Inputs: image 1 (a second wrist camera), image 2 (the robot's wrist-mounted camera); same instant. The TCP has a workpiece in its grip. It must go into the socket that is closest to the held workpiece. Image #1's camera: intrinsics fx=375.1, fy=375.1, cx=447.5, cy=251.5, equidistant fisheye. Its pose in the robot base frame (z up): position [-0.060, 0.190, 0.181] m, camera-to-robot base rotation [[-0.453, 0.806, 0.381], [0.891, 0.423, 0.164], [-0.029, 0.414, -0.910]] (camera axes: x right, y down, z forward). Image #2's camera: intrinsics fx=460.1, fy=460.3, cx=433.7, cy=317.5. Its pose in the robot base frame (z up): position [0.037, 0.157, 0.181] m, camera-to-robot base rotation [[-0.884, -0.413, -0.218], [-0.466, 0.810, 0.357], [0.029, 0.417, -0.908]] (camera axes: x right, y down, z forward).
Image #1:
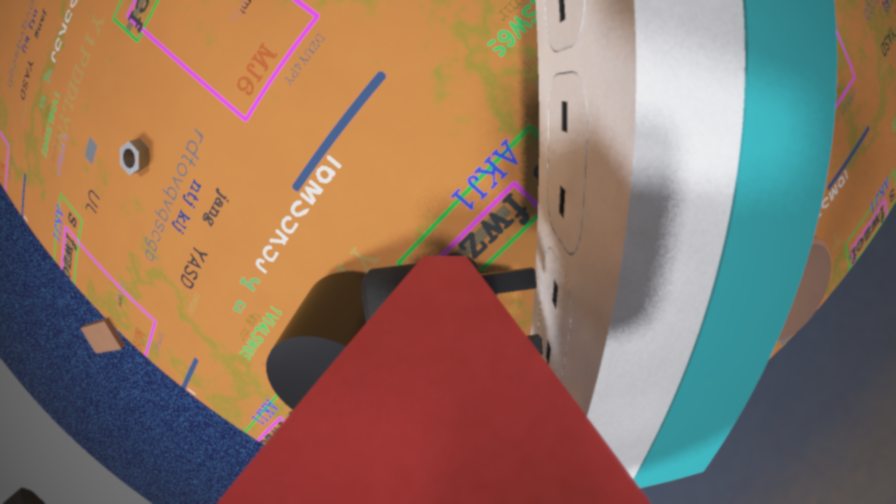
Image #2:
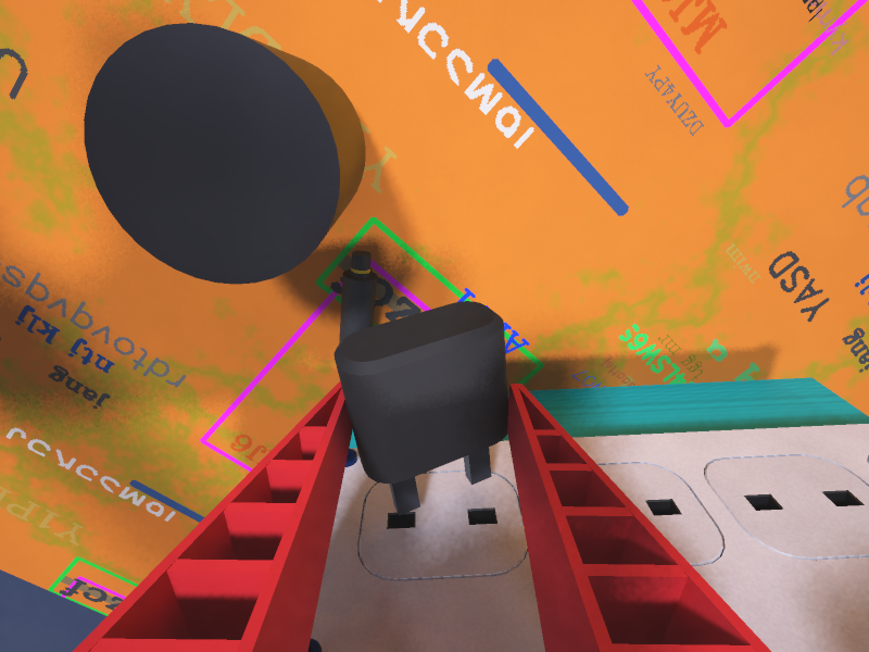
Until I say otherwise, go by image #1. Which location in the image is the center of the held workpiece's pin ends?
[538, 311]
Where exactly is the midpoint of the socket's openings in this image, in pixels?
[551, 325]
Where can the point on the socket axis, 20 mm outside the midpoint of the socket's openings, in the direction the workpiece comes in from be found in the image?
[486, 328]
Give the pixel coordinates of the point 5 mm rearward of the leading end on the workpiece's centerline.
[523, 313]
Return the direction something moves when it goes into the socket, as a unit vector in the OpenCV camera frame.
[1.00, -0.03, -0.05]
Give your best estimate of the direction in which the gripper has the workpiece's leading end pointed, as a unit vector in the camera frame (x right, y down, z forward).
[0.99, -0.13, -0.05]
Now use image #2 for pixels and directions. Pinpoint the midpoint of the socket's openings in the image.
[441, 518]
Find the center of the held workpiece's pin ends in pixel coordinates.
[443, 492]
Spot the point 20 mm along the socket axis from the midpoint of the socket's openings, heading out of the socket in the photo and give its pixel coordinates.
[439, 460]
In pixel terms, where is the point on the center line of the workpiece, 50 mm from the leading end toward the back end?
[420, 338]
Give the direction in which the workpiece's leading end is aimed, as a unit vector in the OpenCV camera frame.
[0.12, 0.88, 0.45]
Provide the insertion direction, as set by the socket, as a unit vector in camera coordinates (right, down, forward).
[0.04, 0.91, 0.42]
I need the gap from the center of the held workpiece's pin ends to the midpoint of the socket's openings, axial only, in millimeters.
3.0 mm
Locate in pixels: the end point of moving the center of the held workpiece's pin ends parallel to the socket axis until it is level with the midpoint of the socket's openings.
[444, 499]
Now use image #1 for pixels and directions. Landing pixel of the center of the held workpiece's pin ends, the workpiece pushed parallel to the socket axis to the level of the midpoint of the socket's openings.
[547, 311]
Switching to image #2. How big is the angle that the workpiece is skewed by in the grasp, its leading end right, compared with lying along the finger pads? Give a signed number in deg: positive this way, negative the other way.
8
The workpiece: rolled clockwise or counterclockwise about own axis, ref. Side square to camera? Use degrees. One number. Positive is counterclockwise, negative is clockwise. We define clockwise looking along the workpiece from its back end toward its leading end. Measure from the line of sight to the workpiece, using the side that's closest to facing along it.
17
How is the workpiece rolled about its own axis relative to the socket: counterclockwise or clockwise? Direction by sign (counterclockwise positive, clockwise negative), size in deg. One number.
21
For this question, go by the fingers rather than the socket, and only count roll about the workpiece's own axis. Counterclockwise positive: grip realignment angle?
-23°
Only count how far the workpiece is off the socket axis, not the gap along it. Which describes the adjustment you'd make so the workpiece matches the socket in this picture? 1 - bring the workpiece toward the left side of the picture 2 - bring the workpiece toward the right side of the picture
1
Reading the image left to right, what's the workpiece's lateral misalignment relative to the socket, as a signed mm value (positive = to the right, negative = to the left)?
+0.8 mm
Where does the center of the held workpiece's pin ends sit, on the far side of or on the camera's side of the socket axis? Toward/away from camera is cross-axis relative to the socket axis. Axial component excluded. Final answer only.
far side
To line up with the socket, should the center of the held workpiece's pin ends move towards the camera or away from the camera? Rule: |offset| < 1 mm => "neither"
towards
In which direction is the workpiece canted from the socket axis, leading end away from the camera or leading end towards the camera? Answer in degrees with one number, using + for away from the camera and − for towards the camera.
2
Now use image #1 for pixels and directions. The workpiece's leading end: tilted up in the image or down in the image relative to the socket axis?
up
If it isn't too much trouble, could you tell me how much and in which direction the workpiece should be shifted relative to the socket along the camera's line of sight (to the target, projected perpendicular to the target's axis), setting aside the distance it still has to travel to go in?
4.6 mm toward the camera
